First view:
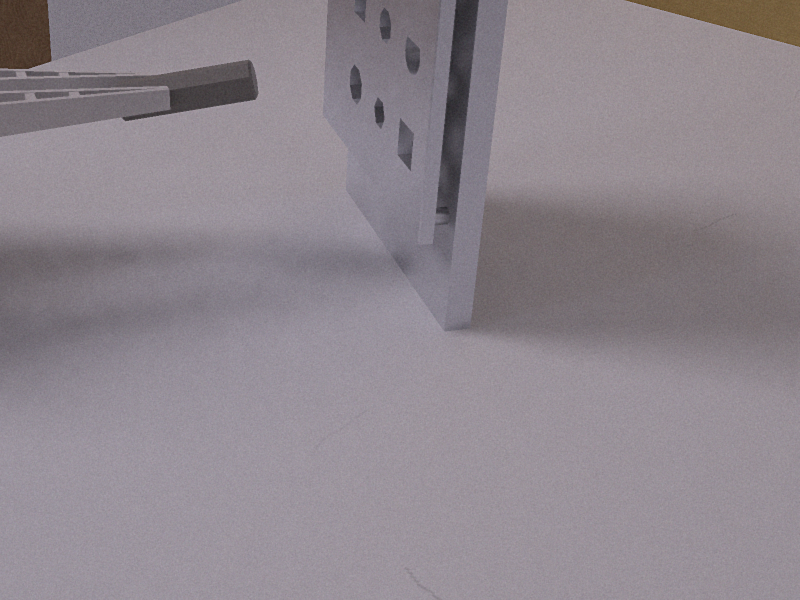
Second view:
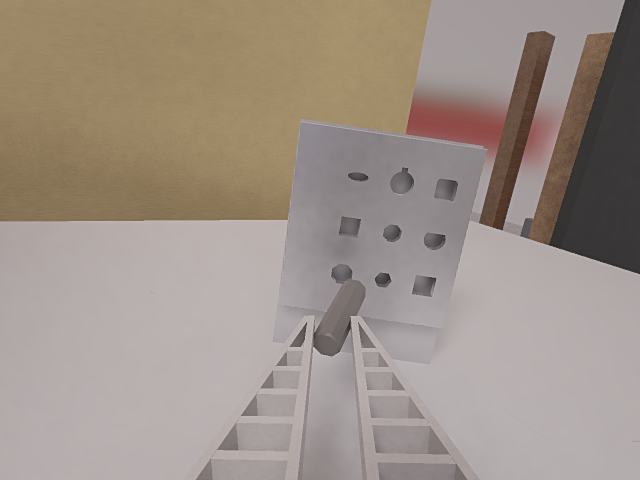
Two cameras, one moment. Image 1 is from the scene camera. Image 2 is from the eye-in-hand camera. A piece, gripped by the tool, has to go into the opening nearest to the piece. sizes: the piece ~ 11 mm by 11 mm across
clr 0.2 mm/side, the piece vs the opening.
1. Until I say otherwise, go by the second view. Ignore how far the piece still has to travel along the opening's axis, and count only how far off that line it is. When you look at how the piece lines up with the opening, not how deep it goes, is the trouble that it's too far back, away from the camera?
No
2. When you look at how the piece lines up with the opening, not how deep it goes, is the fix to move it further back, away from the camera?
Yes
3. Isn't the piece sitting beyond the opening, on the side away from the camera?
No
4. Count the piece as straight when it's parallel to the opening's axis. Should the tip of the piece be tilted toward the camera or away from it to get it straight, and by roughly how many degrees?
Away from the camera, 9°
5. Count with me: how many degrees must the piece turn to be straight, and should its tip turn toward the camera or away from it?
9 degrees, away from the camera.
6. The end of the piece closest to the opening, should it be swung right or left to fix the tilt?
It should be swung left.
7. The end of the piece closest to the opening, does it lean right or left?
It leans right.
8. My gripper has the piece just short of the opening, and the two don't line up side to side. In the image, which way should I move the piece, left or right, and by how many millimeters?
Left, 5.5 mm
